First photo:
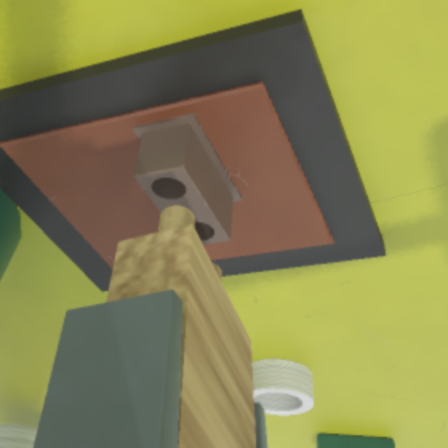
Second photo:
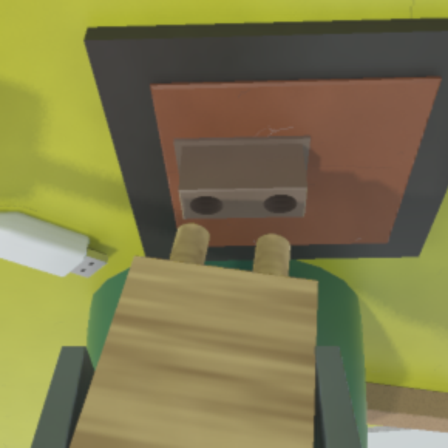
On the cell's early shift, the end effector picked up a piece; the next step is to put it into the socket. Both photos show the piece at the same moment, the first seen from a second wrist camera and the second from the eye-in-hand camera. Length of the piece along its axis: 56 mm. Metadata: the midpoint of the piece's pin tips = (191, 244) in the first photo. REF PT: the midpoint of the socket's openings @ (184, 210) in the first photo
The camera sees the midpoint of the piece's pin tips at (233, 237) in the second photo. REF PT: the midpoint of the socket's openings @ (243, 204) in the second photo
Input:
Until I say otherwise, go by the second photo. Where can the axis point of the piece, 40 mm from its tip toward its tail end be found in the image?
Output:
(200, 425)
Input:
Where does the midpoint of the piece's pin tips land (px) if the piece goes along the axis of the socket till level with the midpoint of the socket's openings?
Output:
(233, 194)
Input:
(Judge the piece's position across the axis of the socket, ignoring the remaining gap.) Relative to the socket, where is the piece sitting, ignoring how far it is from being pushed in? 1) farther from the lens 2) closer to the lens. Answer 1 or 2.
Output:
2
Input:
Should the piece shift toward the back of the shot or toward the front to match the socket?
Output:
Toward the back
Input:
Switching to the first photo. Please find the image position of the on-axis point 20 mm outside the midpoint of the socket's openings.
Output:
(173, 286)
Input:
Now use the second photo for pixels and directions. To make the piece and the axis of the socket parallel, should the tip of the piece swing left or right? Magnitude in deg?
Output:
left, 9 degrees
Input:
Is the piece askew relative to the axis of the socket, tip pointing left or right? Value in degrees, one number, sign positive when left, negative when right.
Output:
-9
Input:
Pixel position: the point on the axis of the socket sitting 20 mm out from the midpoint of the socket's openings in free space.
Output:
(244, 280)
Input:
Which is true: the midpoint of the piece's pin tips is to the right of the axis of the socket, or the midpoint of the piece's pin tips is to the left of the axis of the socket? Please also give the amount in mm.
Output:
left, 2.5 mm
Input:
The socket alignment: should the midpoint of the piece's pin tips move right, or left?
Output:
right
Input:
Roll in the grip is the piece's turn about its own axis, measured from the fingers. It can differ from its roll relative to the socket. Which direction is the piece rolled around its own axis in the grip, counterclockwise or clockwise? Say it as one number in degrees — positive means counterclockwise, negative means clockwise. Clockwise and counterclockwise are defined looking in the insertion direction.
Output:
-1
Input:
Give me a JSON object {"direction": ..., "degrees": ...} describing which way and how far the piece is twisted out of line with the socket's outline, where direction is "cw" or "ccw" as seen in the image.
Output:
{"direction": "cw", "degrees": 2}
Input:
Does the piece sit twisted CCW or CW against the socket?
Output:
It sits twisted 2° CW.
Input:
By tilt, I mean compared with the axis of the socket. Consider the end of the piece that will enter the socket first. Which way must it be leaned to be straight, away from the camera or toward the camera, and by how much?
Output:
Toward the camera, 7°
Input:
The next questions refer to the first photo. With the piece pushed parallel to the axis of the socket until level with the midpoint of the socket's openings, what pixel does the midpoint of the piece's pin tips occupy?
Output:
(196, 202)
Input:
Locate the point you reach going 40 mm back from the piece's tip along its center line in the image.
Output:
(181, 426)
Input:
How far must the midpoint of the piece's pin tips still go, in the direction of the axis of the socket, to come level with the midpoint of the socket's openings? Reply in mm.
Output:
11.7 mm
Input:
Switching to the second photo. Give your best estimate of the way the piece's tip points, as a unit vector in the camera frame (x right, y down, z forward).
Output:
[0.15, -0.60, 0.79]
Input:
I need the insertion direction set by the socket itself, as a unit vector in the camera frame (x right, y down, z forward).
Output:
[0.00, -0.70, 0.71]
